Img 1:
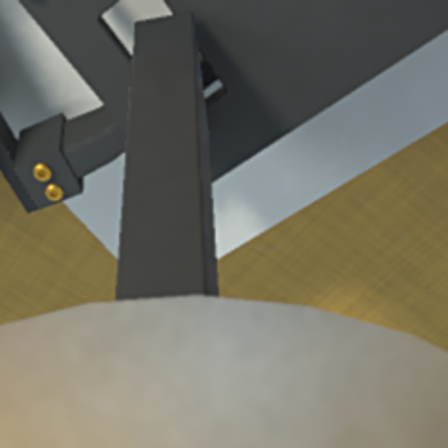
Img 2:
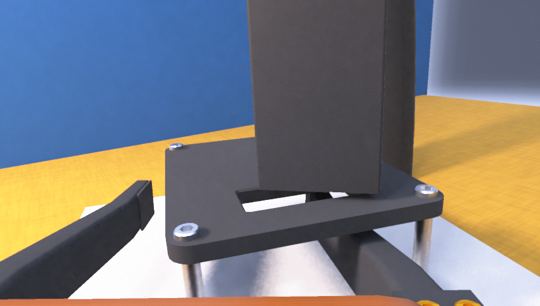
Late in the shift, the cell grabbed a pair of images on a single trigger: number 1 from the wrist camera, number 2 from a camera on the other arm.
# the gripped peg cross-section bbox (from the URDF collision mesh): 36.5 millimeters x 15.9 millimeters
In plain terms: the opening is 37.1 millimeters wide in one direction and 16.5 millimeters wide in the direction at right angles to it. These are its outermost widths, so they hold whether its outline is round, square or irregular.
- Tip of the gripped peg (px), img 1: [173, 83]
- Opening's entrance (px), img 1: [164, 56]
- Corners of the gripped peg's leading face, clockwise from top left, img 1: [133, 21], [193, 10], [209, 139], [156, 148]
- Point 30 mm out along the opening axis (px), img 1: [163, 108]
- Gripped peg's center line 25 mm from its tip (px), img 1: [174, 128]
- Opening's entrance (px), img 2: [298, 191]
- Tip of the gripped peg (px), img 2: [319, 182]
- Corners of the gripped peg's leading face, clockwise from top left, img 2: [268, 172], [377, 175], [380, 194], [257, 189]
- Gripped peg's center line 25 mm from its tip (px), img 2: [318, 103]
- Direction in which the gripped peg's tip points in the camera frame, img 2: [0.05, 0.96, 0.28]
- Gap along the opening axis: 3 mm
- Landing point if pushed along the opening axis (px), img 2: [319, 190]
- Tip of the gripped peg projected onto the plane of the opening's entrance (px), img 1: [173, 79]
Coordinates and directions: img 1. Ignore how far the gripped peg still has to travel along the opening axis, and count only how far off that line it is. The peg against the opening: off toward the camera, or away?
away
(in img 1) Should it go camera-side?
Yes.
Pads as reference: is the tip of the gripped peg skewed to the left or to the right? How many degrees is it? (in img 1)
0.0°
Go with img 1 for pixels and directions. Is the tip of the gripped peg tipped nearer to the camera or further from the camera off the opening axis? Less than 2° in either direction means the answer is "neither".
neither
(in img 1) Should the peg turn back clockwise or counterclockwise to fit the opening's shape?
counterclockwise
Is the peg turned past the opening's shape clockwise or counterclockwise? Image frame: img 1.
clockwise
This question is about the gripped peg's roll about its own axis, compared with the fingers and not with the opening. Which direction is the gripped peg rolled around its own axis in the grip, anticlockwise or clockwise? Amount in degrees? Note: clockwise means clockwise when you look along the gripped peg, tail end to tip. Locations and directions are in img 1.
9.9° anticlockwise
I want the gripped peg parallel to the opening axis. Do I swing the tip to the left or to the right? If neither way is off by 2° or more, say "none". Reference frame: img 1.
none
